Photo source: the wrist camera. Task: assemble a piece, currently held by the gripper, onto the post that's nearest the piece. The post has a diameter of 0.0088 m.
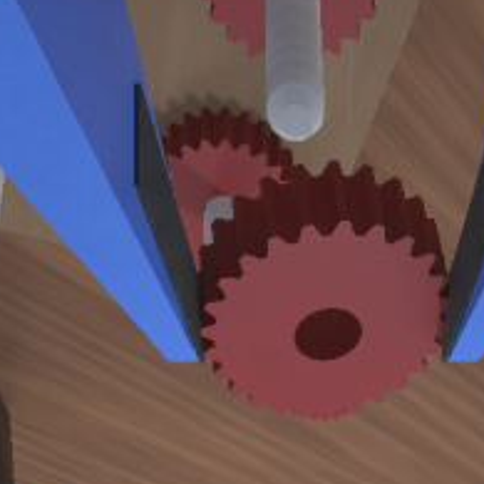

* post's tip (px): (295, 121)
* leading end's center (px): (319, 280)
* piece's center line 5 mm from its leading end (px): (323, 309)
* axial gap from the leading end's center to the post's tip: 30.4 mm
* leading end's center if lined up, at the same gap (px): (299, 279)
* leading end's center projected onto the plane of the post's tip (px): (313, 123)
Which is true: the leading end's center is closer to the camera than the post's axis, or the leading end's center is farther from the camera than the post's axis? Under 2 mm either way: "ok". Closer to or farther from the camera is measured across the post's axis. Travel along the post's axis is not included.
ok
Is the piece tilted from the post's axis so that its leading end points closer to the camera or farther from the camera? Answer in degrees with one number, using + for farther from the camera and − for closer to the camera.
0
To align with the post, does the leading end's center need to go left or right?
left
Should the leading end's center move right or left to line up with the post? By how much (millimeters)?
left, 2.7 mm
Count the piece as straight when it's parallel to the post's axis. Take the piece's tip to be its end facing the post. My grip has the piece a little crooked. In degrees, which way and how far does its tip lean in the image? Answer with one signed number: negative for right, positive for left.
6°
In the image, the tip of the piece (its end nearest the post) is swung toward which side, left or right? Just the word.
left
